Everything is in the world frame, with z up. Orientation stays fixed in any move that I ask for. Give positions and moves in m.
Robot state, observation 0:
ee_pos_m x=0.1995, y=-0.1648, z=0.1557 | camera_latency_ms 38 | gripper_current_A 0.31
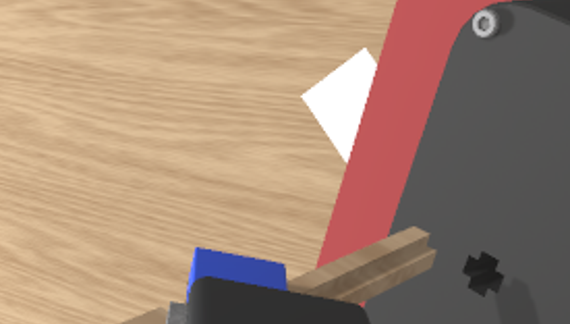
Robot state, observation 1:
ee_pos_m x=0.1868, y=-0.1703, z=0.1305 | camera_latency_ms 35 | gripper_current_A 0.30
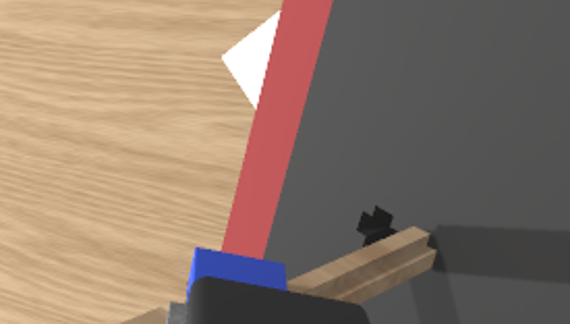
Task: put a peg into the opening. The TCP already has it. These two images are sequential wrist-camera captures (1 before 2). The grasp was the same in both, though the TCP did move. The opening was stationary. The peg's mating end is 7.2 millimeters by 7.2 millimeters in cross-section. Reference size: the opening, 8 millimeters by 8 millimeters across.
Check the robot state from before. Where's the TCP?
x=0.1868, y=-0.1703, z=0.1305
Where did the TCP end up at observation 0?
x=0.1995, y=-0.1648, z=0.1557
